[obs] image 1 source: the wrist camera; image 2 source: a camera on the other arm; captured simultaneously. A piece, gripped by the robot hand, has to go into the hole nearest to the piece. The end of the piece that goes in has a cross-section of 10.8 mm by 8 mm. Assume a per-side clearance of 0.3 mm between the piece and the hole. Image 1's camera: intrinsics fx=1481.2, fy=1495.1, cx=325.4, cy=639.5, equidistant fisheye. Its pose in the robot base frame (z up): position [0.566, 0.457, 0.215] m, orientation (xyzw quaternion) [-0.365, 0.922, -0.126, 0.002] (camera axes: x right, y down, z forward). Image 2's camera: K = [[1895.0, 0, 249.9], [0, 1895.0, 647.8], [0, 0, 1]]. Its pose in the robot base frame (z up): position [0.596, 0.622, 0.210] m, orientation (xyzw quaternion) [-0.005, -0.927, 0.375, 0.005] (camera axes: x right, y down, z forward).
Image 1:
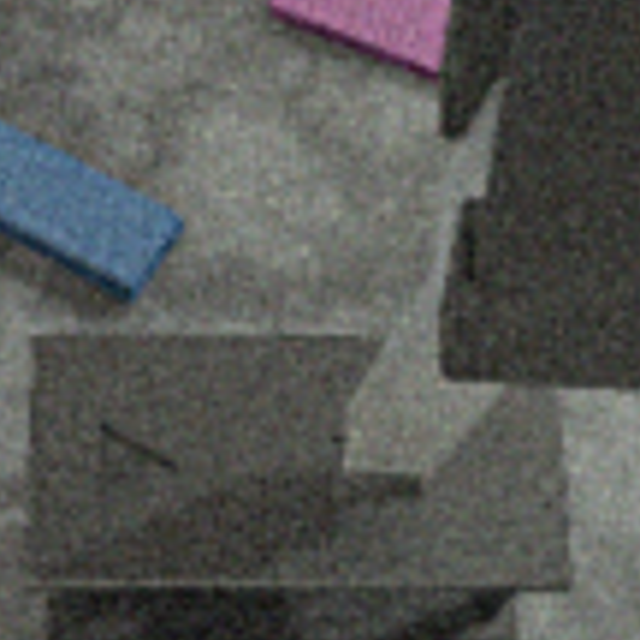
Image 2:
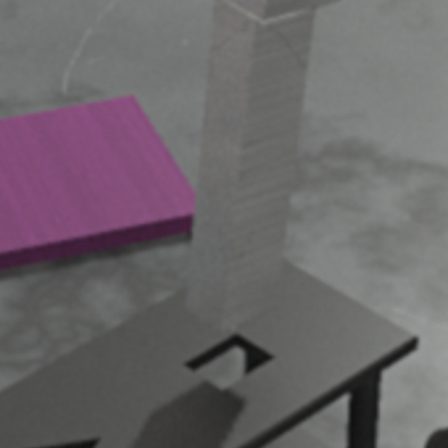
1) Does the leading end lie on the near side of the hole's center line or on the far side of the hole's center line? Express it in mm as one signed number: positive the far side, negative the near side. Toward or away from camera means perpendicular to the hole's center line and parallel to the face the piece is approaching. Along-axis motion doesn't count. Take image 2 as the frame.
0

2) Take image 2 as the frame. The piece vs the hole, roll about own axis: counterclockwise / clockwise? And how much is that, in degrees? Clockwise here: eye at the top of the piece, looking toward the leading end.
2.7° clockwise

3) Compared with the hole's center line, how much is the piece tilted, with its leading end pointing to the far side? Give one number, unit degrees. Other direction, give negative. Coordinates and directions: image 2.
-3.5

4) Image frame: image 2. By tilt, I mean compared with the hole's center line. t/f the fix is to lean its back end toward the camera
true

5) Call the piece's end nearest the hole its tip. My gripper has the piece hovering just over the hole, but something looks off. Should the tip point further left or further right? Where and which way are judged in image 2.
Further right.

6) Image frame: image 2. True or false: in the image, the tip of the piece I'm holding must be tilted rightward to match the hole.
True
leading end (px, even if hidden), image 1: [387, 443]
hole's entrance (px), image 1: [377, 467]
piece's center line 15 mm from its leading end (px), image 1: [418, 400]
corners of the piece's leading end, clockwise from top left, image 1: [349, 413], [424, 421], [424, 473], [348, 465]
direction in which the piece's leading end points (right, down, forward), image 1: [-0.20, 0.21, 0.96]
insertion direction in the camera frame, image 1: [-0.09, 0.23, 0.97]
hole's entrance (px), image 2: [229, 360]
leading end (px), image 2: [230, 311]
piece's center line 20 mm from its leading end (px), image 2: [244, 190]
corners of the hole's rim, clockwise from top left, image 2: [182, 364], [236, 332], [276, 357], [222, 389]
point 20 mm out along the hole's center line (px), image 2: [229, 248]
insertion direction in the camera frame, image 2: [-0.01, 0.69, 0.72]
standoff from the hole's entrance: 9 mm
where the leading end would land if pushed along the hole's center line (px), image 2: [230, 360]
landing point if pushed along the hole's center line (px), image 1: [378, 467]
